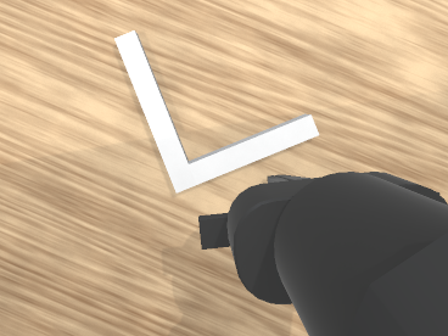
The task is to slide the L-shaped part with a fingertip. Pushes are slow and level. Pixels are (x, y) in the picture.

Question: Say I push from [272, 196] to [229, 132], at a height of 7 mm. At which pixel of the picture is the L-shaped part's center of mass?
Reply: [198, 127]

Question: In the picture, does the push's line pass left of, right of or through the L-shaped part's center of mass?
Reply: Right of it

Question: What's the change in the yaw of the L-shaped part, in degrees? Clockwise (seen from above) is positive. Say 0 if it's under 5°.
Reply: -8
